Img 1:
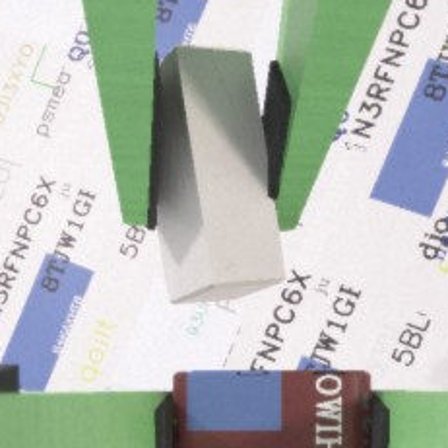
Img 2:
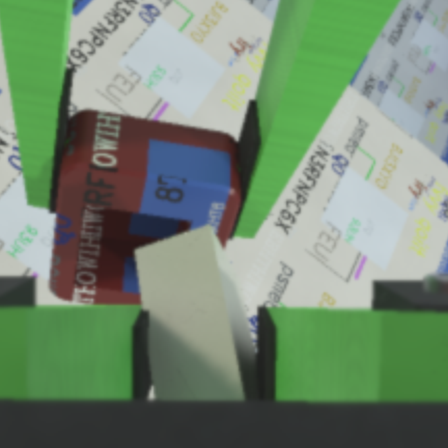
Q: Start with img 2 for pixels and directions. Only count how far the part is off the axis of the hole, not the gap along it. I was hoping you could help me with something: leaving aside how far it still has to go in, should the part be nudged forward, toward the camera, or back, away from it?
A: back
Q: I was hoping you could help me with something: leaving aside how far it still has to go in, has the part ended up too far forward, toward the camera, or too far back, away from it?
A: forward
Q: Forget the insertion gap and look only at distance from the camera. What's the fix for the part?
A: Move it away from the camera.
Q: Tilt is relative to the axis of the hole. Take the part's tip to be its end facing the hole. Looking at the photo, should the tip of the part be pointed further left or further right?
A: It should be pointed further right.
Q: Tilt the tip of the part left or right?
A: Right
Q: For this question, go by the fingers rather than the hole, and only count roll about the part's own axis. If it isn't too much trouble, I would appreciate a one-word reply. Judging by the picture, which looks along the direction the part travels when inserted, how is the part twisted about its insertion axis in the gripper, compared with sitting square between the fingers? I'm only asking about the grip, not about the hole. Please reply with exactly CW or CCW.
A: CCW
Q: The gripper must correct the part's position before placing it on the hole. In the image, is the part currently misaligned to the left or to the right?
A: To the right
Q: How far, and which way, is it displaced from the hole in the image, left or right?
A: 13 mm right
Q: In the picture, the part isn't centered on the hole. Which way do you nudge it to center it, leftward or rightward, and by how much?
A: Leftward, 13 mm
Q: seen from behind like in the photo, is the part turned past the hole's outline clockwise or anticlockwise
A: anticlockwise
